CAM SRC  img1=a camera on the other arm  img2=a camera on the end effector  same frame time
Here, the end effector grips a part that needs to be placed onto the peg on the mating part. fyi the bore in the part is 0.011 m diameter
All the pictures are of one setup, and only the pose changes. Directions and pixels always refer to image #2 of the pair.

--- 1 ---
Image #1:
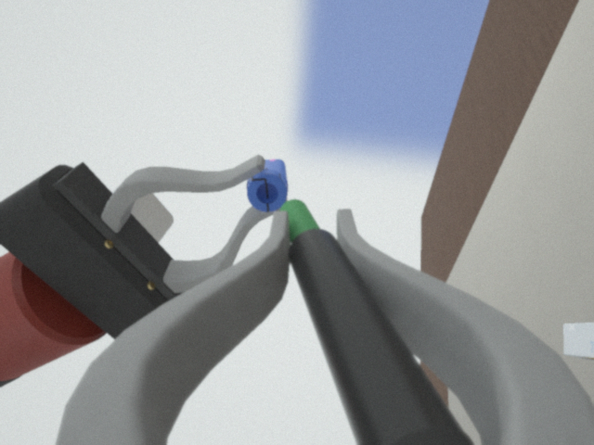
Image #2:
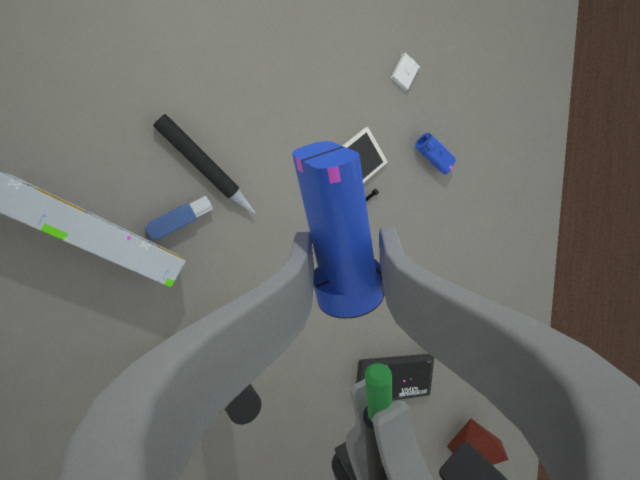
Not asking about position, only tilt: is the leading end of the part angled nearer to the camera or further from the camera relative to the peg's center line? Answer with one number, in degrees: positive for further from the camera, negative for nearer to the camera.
-6
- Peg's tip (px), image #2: [378, 371]

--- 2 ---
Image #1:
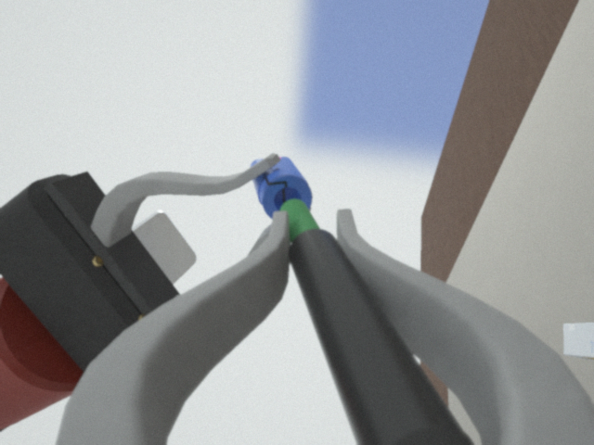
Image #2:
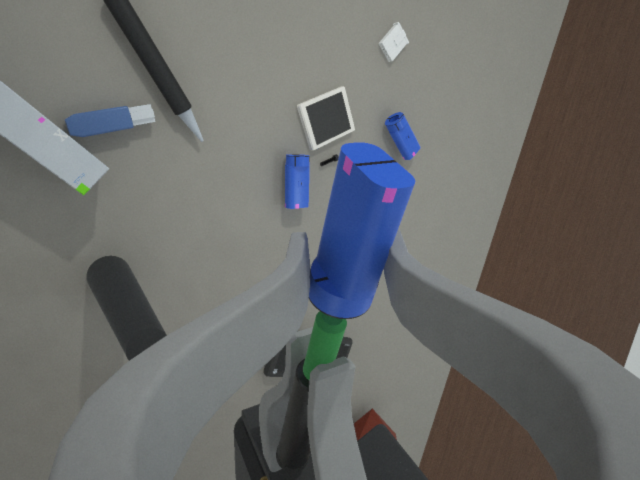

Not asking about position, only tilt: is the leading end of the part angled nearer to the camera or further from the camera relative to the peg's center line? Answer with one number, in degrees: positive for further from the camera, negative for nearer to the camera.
0
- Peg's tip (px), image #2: [332, 317]

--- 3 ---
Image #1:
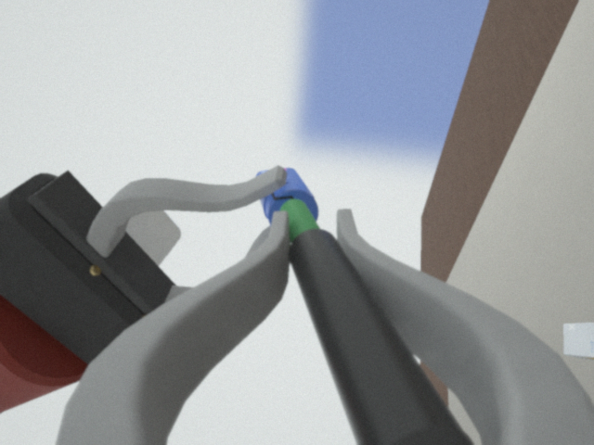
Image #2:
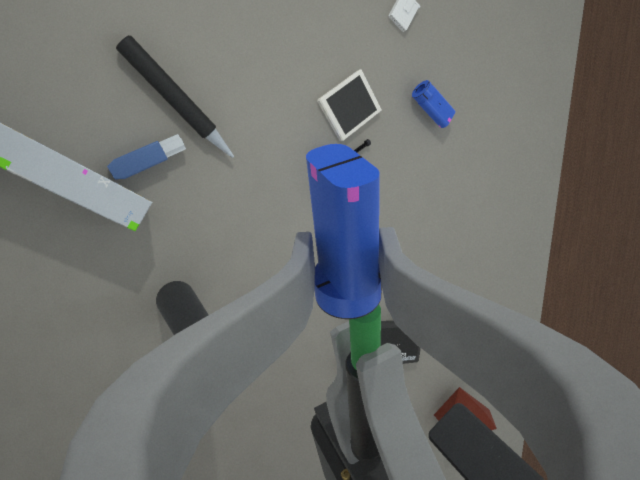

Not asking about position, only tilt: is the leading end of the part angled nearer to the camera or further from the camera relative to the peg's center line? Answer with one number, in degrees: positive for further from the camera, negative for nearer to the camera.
0
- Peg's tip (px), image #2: [364, 306]

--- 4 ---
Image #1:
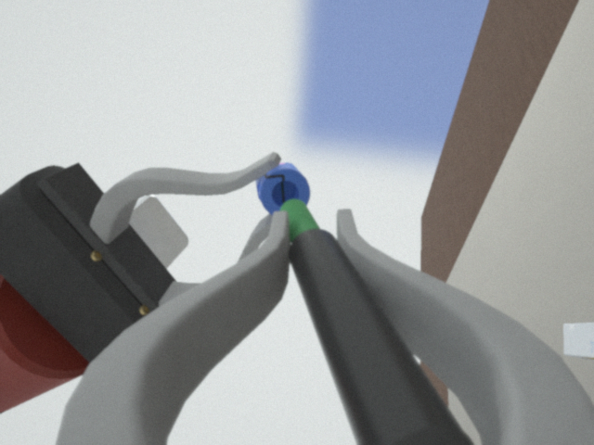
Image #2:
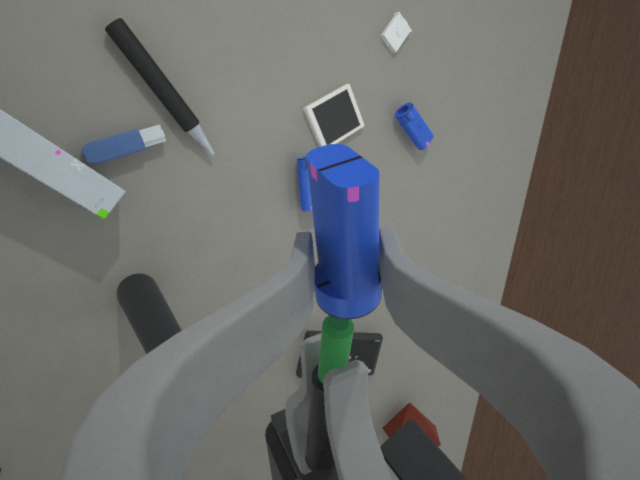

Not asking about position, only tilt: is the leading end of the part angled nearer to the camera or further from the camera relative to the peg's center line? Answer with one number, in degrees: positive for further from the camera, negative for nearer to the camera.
2
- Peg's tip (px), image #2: [338, 322]
